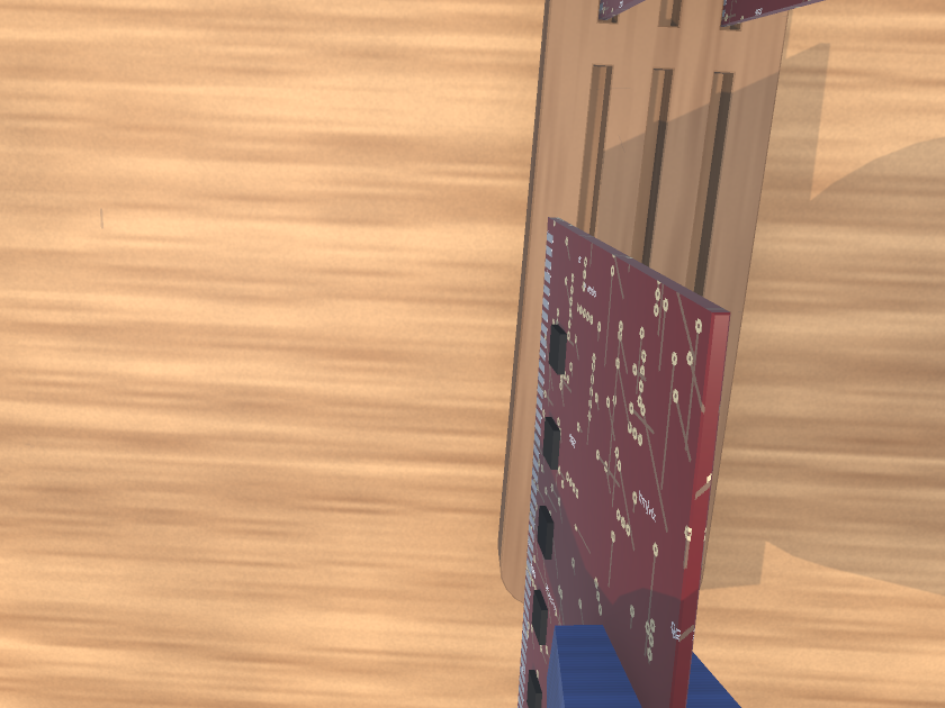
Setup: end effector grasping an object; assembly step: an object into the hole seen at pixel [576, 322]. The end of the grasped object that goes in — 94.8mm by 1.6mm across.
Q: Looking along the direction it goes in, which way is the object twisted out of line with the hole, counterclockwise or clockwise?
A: It's twisted 2° counterclockwise out of line.
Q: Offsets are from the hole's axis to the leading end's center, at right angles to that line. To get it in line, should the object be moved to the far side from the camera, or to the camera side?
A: To the camera side, 17.6 mm.
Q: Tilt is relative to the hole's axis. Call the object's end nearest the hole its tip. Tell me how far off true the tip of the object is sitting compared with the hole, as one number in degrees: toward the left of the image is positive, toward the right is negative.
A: 7°
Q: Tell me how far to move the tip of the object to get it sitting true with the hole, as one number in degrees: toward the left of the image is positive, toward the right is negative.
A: -7°
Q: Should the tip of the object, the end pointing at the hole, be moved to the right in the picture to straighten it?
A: Yes
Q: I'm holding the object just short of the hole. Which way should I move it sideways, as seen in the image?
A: Right.
